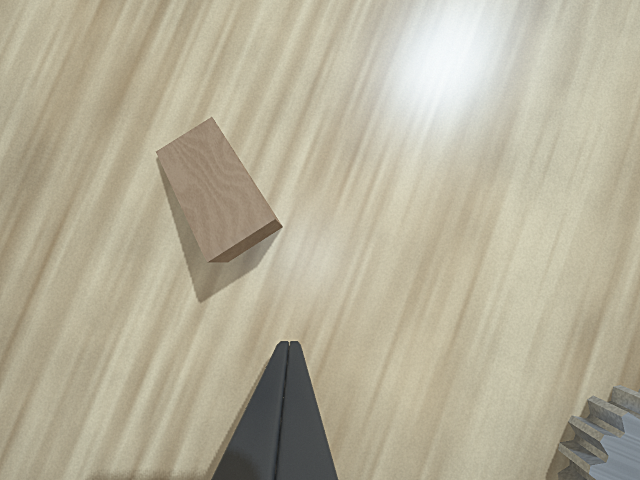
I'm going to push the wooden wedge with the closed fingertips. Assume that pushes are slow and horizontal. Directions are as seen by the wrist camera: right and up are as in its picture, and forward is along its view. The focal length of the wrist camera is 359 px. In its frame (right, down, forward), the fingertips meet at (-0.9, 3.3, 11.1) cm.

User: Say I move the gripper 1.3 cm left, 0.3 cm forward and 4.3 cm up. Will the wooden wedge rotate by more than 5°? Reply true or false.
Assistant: true
